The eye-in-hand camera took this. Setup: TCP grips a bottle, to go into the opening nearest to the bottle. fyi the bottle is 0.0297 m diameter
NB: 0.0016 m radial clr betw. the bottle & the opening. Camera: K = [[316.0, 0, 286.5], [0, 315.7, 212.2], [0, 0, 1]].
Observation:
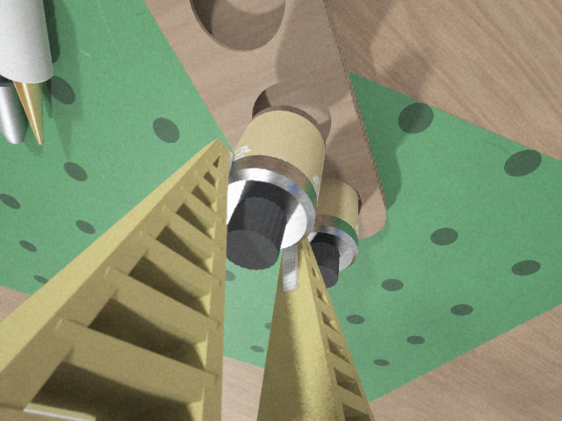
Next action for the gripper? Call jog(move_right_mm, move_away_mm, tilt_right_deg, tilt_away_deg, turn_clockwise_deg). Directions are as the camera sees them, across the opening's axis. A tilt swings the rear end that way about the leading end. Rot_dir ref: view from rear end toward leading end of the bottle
jog(-0.7, 0.8, 0, 0, 0)

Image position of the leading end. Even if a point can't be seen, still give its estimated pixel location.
(286, 142)

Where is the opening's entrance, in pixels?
(290, 122)

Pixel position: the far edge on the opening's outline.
(280, 154)

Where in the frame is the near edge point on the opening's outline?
(303, 84)

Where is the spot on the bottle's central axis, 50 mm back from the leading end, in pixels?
(252, 240)

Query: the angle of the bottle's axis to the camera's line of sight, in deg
31 deg

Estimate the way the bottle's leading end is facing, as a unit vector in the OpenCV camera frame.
[0.17, -0.66, 0.73]

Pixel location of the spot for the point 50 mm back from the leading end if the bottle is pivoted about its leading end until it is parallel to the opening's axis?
(252, 240)

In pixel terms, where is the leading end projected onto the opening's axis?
(283, 143)

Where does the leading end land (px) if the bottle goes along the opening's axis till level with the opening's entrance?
(293, 121)

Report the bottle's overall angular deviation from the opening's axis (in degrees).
0 deg
